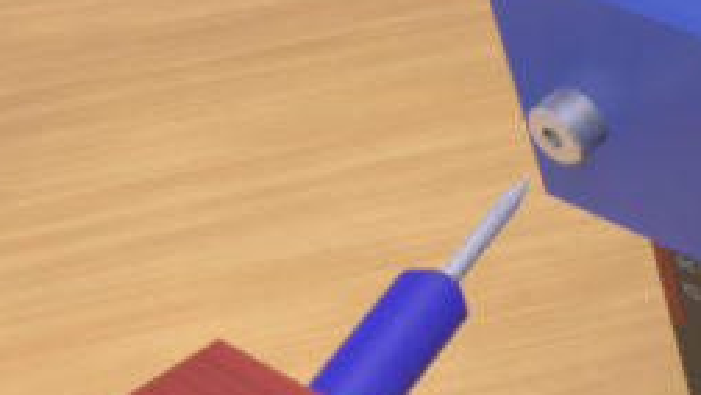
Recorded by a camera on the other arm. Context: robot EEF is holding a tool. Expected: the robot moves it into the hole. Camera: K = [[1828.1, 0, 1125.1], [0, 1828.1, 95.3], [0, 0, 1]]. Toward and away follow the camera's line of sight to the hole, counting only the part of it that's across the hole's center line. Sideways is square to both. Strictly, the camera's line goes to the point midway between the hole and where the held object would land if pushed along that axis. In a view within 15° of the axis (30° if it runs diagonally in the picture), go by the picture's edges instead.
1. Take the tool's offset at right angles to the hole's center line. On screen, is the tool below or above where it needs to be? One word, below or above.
below
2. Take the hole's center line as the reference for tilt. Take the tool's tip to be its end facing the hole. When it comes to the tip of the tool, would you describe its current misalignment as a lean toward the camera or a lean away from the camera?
Away
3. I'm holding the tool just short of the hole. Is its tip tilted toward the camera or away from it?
Away from the camera.
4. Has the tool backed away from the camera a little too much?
Yes
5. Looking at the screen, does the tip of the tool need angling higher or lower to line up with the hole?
Lower
